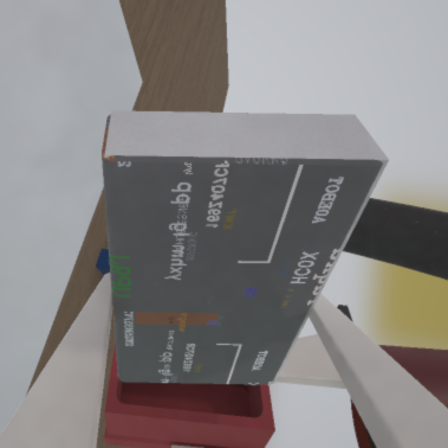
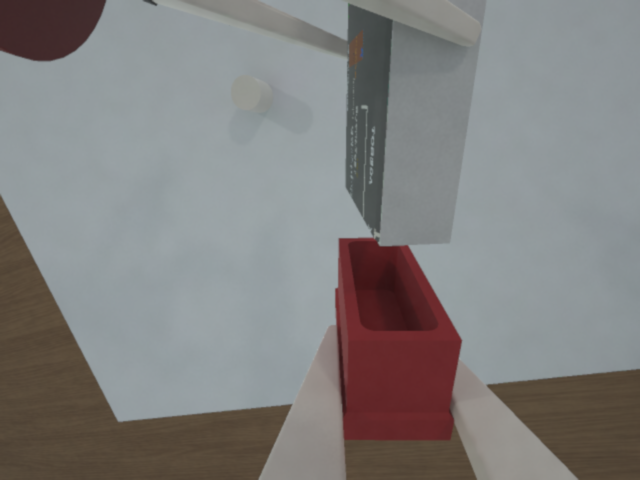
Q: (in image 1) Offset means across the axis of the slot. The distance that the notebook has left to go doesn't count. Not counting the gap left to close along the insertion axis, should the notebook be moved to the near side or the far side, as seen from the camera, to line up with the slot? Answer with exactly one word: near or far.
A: far

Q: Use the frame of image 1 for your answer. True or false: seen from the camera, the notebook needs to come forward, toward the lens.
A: False

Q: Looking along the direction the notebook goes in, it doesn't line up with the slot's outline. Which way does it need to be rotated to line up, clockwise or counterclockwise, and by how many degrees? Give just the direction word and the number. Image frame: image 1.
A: clockwise 4.5

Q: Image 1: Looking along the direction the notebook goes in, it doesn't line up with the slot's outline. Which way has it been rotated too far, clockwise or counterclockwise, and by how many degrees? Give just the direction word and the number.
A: counterclockwise 4.5
